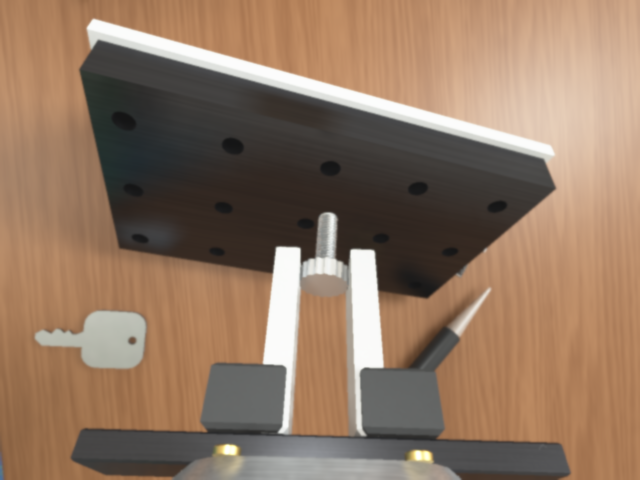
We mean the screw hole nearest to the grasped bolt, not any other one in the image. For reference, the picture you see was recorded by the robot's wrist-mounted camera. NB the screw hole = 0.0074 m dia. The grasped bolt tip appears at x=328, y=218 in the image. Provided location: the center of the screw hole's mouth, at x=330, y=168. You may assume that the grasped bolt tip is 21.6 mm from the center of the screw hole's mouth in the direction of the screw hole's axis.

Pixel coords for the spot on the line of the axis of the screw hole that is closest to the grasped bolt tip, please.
x=329, y=217

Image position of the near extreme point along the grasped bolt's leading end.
x=328, y=212

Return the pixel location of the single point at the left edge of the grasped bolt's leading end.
x=319, y=217

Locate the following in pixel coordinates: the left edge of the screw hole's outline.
x=319, y=168

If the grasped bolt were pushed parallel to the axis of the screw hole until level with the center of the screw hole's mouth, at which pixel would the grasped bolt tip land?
x=328, y=169

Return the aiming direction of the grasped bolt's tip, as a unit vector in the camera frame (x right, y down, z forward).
[0.07, -0.82, 0.57]

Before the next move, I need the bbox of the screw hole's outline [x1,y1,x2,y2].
[319, 160, 340, 176]

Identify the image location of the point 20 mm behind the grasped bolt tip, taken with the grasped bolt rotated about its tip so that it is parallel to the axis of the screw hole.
x=327, y=272

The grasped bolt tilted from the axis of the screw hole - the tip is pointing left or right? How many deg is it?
right, 2.4°

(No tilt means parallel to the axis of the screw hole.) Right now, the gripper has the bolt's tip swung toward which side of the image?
Right
